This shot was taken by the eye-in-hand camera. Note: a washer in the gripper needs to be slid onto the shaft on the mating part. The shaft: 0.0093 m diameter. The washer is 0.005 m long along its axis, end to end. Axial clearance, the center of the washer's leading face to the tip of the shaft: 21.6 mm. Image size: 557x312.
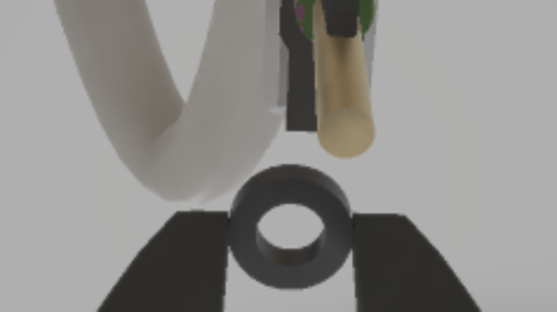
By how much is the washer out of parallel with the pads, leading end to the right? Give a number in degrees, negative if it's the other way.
0
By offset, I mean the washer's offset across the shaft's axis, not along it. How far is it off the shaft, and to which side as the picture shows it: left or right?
9 mm to the left
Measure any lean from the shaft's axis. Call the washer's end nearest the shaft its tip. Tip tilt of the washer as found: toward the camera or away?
As found, the tip is tilted 6° away from the camera.
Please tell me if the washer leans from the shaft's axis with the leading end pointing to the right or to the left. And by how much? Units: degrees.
0°
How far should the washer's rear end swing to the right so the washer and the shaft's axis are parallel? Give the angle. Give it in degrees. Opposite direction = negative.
0
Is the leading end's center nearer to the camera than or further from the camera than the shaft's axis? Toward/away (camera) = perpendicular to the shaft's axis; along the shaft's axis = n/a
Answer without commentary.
Further
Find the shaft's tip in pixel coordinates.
(346, 133)
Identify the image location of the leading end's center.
(290, 219)
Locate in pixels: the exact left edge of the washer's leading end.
(230, 221)
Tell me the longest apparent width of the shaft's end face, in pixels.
58
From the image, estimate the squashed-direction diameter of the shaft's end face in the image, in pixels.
50
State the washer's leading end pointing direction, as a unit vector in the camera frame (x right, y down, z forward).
[0.00, -0.42, 0.91]
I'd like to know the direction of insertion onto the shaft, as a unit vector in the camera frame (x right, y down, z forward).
[0.00, -0.51, 0.86]
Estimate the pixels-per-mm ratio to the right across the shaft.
6.2
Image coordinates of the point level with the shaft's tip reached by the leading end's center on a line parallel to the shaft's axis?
(290, 149)
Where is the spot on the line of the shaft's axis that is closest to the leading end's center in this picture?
(352, 202)
